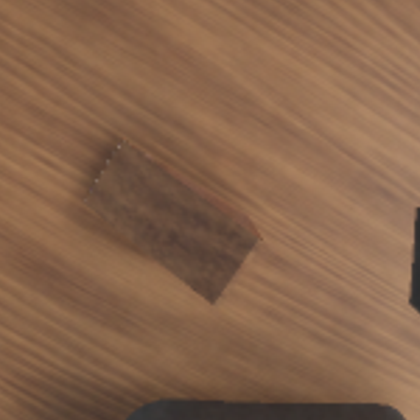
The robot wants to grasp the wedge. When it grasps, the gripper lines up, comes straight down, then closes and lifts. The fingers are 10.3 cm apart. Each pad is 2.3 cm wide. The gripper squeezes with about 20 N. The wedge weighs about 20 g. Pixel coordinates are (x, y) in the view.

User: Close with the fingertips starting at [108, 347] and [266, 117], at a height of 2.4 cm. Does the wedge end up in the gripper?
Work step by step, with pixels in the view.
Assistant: Way in: clear.
The fingers overlap it by 0.8 cm from their tips.
Width at the pads: 2.8 cm
Once gripped, the pads press on it head-on.
Weight: about 20 g
Center of mass: [185, 227], 0.5 cm horizontally from the middle of where it's gripped
The pads can hold that.
Answer: Yes.
